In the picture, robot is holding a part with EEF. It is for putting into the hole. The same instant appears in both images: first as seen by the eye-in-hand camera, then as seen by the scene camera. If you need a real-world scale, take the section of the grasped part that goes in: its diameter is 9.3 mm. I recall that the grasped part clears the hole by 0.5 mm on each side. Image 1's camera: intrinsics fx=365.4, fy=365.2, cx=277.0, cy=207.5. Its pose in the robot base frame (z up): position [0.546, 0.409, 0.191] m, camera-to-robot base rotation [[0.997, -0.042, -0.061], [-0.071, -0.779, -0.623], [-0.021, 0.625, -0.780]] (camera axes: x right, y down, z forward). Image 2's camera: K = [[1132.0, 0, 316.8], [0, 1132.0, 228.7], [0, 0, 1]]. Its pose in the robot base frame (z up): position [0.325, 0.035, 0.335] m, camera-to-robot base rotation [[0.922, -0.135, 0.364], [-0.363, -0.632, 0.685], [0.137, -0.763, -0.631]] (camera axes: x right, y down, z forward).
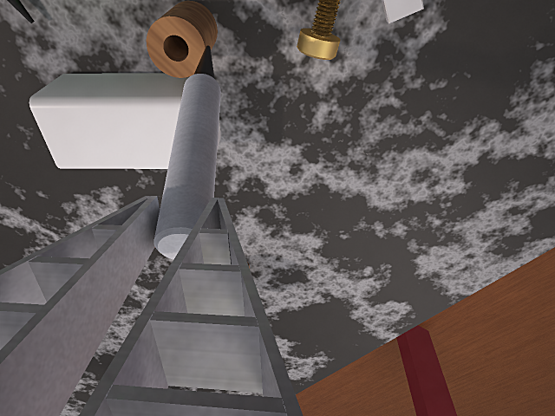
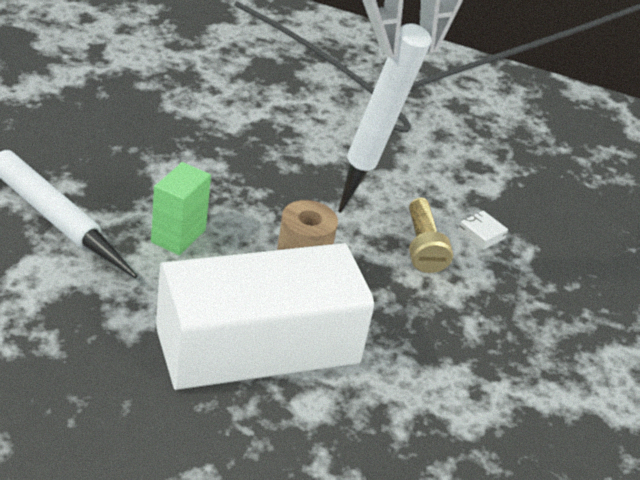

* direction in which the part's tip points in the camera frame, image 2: [-0.27, 0.65, 0.71]
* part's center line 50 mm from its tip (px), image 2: (375, 128)
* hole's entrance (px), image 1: (176, 48)
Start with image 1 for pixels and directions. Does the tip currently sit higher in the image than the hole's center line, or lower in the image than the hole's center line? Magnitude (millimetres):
higher, 0.8 mm
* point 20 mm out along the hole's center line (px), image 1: (163, 64)
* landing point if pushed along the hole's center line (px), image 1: (208, 46)
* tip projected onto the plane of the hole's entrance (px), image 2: (339, 214)
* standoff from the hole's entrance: 1.4 mm
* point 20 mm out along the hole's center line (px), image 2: (316, 180)
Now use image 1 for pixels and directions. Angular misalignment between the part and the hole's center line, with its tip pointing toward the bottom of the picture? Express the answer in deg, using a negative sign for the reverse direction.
-10
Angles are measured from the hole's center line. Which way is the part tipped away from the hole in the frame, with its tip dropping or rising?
rising
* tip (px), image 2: (339, 211)
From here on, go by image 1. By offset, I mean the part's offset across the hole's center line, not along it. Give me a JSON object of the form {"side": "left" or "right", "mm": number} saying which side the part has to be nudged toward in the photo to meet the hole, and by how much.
{"side": "left", "mm": 13.5}
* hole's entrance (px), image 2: (310, 218)
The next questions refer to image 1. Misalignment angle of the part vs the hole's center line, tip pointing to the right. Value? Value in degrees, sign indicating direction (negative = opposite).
-5
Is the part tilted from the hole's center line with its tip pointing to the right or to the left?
left
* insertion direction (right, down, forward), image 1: [0.02, -0.63, 0.78]
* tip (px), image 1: (208, 47)
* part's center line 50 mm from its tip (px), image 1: (198, 120)
